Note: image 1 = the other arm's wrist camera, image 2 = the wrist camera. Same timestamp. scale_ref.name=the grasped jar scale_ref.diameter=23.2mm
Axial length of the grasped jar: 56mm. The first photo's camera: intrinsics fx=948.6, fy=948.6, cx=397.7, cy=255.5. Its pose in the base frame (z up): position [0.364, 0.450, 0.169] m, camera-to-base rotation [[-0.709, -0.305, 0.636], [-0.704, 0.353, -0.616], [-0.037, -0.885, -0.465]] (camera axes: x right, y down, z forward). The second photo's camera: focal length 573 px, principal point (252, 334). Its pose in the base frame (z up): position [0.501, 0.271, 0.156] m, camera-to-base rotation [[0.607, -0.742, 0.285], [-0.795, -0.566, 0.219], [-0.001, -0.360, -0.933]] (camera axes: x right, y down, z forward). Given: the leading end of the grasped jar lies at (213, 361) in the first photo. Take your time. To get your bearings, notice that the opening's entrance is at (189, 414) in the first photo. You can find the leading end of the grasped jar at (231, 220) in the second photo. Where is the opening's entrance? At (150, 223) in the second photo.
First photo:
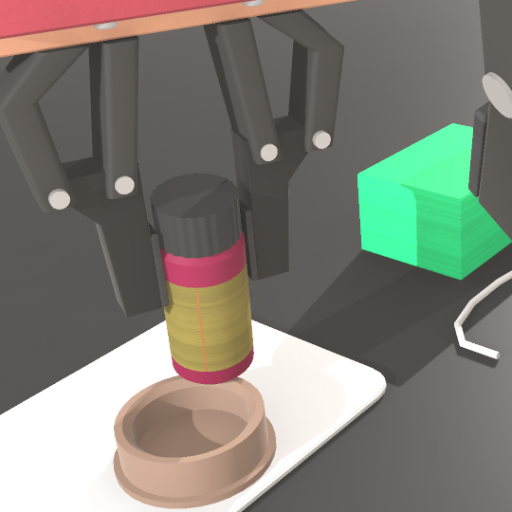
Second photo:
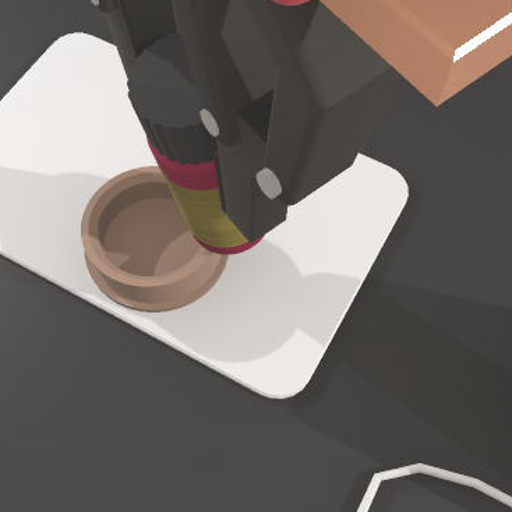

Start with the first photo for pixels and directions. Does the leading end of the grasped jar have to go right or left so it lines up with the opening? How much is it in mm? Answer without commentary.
Left, 8.7 mm
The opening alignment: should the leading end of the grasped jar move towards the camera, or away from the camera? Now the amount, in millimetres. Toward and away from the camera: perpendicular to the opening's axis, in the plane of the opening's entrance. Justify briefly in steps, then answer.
The first photo: bottom at (213, 361), opening at (189, 414)
The second photo: bottom at (231, 220), opening at (150, 223)
Let g be the gap along the axis, d the offset away from the first photo's camera, and s the offset to the right in the first photo
s ≈ 8.7 mm
In the first photo it looks 13.5 mm out along the axis: 0.81 g + 0.58 d - 0.01 s = 13.5
In the second photo it looks 21.8 mm across the axis (right is positive): 1.0 d + 0.08 s = 21.8
Solving: g = 1.7 mm, d = 21.1 mm
Answer: Towards, 21.1 mm
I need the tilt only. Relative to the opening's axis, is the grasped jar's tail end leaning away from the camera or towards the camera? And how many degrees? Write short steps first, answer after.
Bottom at (213, 361)
50 mm back along its center line: (196, 216)
If it were straight, that would be at (189, 204)
The difference has a component of 11.1 px towards the camera
At about 1.56 px/mm, that's 11.1 / 1.56 = 7.1 mm
Its tail end leans asin(7.1 / 50) = 8° that way, so its bottom points away from the camera
Answer: Towards, 8°
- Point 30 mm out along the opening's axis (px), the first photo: (173, 319)
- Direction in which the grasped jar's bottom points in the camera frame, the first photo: [-0.02, 0.82, 0.58]
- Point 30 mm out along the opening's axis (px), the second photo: (129, 154)
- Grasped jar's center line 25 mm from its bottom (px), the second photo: (214, 170)
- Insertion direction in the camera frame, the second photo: [0.00, 0.36, 0.93]
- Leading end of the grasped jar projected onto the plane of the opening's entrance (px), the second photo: (231, 222)
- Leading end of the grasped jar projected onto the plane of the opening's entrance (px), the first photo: (214, 366)
